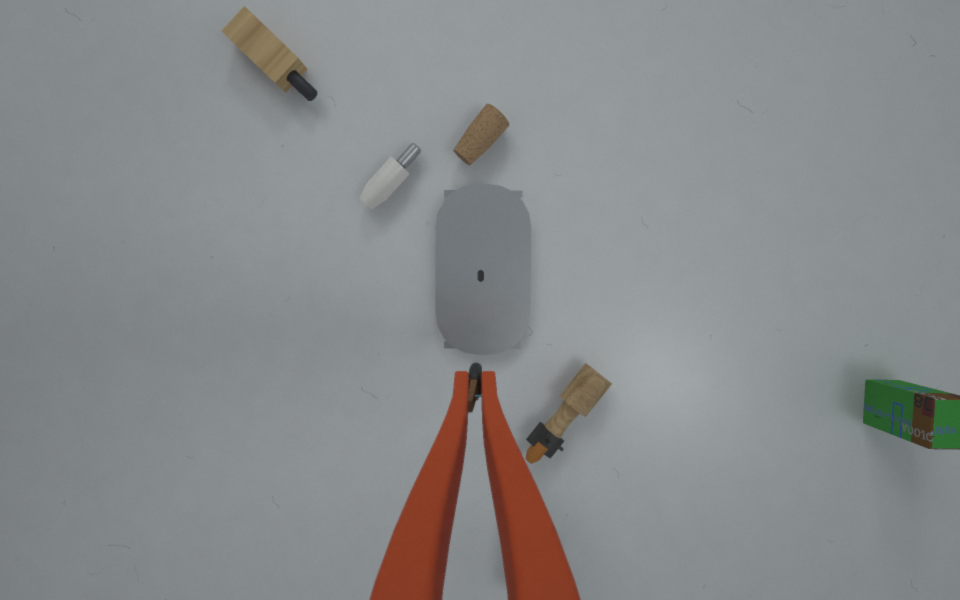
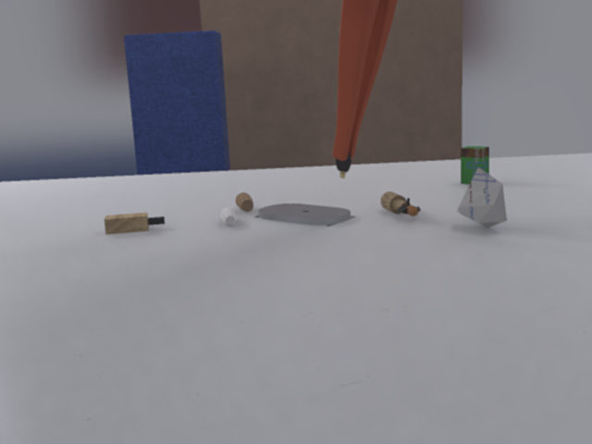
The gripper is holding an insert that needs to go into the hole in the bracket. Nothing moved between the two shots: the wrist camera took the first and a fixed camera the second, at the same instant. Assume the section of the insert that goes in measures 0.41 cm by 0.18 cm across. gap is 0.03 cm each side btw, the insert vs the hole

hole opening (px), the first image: (480, 275)
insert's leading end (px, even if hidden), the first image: (477, 369)
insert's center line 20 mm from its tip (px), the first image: (473, 389)
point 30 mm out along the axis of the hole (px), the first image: (481, 276)
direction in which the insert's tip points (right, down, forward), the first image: [0.08, -0.19, 0.98]
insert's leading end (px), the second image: (342, 177)
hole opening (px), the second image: (305, 211)
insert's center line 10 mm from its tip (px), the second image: (343, 164)
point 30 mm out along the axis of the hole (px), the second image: (303, 171)
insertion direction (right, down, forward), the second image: [0.05, 0.97, 0.22]
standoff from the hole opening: 27.6 mm
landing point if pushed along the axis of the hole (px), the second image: (343, 215)
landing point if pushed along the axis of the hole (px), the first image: (477, 356)

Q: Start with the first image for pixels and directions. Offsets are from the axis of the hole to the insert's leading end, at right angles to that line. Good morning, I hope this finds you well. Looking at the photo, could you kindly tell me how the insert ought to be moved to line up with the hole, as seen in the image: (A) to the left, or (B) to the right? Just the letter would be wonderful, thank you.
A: B

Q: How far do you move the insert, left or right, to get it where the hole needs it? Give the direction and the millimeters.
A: 1.4 mm right

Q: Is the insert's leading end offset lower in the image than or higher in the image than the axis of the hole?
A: lower

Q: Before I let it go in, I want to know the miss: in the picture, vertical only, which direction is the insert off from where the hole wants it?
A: Down

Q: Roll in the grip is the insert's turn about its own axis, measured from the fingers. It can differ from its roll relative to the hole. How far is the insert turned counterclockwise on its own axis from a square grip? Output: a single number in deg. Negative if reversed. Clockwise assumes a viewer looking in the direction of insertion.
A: 0

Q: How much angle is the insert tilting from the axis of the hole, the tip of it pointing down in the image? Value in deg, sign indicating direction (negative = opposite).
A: -8

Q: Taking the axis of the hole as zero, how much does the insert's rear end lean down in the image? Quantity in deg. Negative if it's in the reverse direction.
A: +8

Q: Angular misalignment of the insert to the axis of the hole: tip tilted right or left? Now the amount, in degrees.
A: 5° right

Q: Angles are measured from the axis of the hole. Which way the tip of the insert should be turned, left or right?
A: It should be turned to the left.

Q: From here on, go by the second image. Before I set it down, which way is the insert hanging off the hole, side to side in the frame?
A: Right
